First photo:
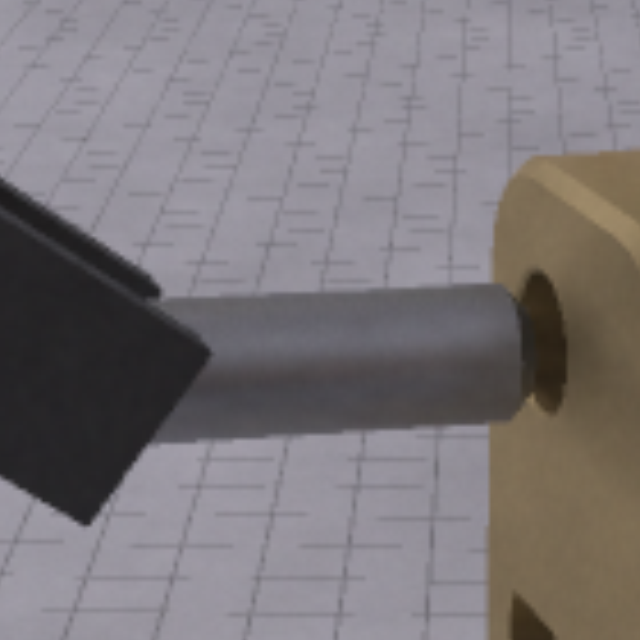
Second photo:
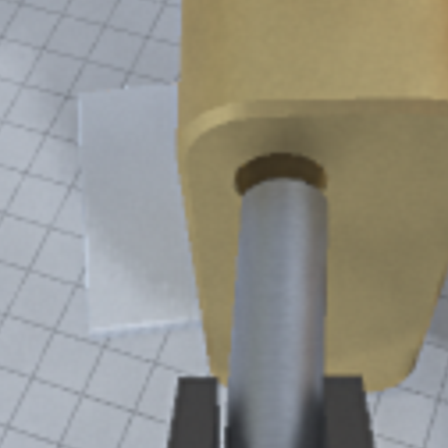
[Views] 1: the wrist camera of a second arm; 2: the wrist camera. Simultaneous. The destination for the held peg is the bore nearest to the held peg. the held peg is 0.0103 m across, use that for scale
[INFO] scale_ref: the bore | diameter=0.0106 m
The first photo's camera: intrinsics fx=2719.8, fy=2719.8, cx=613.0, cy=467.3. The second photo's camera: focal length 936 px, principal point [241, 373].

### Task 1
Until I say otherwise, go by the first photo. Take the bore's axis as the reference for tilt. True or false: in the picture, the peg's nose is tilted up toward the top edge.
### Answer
False
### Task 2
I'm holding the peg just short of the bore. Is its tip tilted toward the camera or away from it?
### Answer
Toward the camera.
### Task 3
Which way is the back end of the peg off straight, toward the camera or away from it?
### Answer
Away from the camera, by 3°.
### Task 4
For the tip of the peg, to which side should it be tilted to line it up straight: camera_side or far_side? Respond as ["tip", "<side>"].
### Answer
["tip", "far_side"]
